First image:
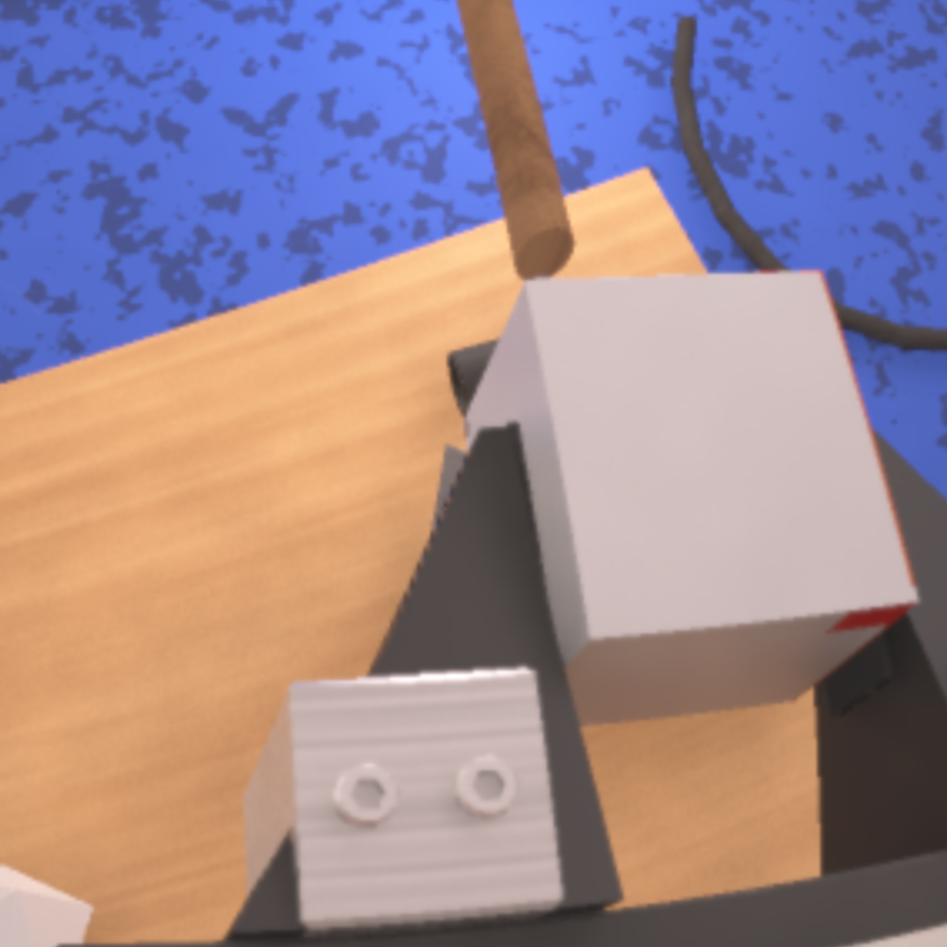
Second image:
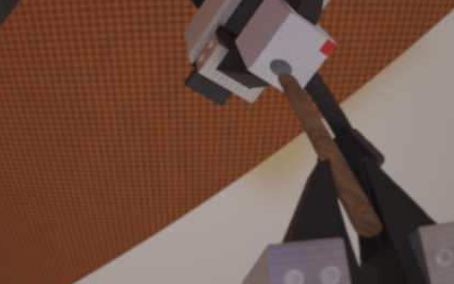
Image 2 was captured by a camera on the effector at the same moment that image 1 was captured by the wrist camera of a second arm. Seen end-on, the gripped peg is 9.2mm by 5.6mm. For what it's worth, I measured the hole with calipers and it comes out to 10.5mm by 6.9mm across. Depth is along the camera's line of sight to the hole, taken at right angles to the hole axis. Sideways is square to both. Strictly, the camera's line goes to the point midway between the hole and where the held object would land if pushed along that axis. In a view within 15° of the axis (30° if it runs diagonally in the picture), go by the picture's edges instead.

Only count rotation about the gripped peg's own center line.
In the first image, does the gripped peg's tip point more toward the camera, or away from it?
toward
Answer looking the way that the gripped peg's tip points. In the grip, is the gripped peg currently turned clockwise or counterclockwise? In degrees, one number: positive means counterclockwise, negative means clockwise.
-31.9
